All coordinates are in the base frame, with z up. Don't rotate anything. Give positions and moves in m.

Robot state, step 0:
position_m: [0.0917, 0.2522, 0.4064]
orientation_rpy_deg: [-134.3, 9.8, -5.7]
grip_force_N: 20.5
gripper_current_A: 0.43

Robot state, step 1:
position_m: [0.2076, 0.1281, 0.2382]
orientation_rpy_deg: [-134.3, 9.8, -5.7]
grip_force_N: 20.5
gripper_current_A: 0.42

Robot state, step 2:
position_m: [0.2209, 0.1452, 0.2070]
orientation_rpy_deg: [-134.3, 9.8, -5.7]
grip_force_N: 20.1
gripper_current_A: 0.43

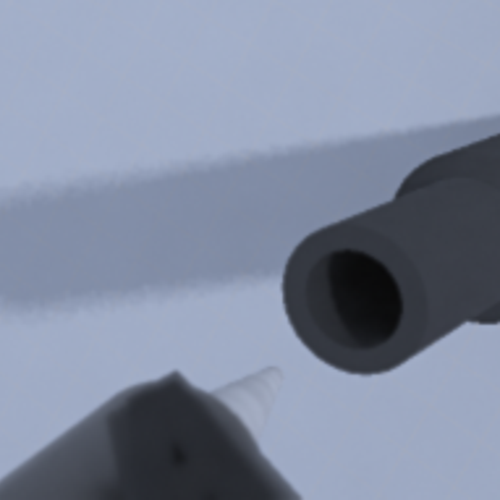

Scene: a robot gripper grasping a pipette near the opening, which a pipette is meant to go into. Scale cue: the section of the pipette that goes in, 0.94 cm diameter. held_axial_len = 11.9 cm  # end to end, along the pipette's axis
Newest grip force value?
20.1 N

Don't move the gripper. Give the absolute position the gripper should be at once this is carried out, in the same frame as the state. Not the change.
[0.2209, 0.1452, 0.2070]
